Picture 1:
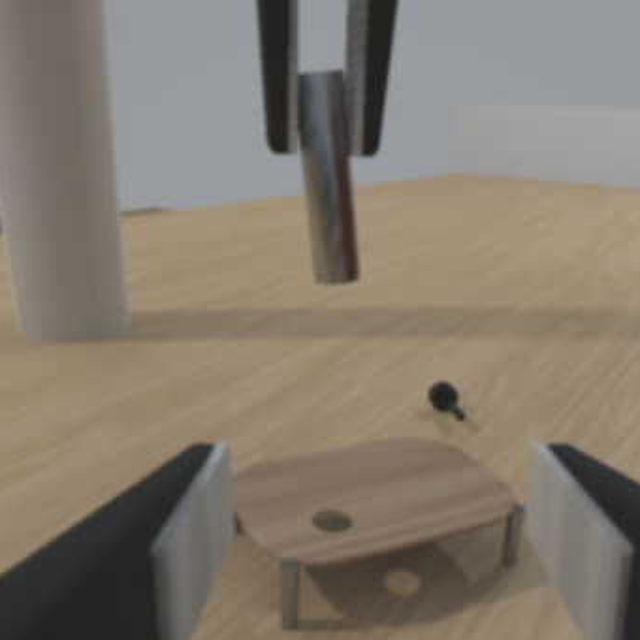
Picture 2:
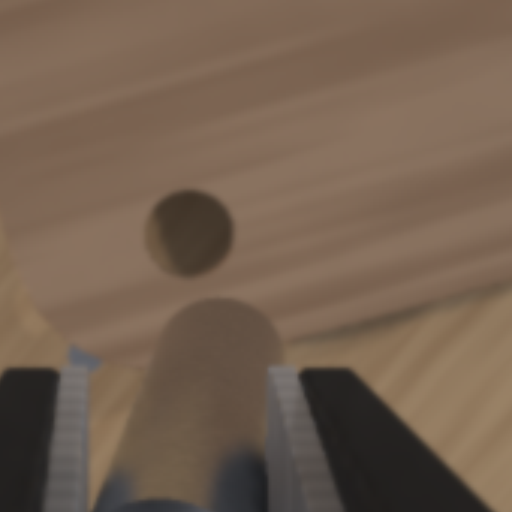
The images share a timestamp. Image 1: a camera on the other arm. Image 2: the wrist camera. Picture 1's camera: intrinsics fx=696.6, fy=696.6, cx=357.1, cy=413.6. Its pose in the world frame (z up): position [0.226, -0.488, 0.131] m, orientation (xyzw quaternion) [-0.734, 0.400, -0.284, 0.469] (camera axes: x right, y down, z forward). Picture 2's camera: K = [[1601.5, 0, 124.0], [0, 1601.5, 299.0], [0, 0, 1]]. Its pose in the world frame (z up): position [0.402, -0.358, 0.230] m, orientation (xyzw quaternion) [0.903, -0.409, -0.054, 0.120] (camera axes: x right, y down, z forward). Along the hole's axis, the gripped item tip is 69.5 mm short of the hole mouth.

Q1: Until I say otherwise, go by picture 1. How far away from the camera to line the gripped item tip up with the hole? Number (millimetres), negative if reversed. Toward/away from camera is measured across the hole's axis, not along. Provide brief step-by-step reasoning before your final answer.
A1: Picture 1: tip at (337, 278), hole at (332, 520)
Picture 2: tip at (219, 360), hole at (189, 234)
Let g be the gap along the axis, d the offset away from picture 1's camera, and s the offset to the right in picture 1
s ≈ -0.7 mm
In picture 1 it looks 61.0 mm out along the axis: 0.85 g + 0.53 d = 61.0
In picture 2 it looks 11.7 mm out along the axis: 0.23 g - 0.92 d + 0.32 s = 11.7
Solving: g = 69.1 mm, d = 4.3 mm
So: -4.3
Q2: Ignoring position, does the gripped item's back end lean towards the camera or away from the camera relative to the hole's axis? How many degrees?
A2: 1° towards
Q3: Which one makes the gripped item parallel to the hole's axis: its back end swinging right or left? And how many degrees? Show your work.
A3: Tip at (337, 278)
30 mm back along its center line: (325, 153)
If it were straight, that would be at (341, 153)
The difference has a component of 16.3 px left
At about 4.22 px/mm, that's 16.3 / 4.22 = 3.9 mm
Its back end leans asin(3.9 / 30) = 7° that way, so its tip points right
So: 7° right
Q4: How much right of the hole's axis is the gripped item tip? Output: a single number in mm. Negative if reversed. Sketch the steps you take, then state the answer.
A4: Tip at (337, 278), hole at (332, 520)
Gap along the axis ≈ 69.5 mm
Pushed straight in, it lands at (330, 513)
Its miss has a component of 2.3 px left
Scale that way ≈ 3.43 px/mm
Offset = 2.3 / 3.43 = 0.7 mm
So: -0.7
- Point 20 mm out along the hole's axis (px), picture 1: (334, 459)
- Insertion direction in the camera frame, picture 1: [-0.04, 0.92, 0.40]
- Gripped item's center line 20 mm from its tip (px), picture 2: (201, 435)
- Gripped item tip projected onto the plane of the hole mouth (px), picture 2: (189, 204)
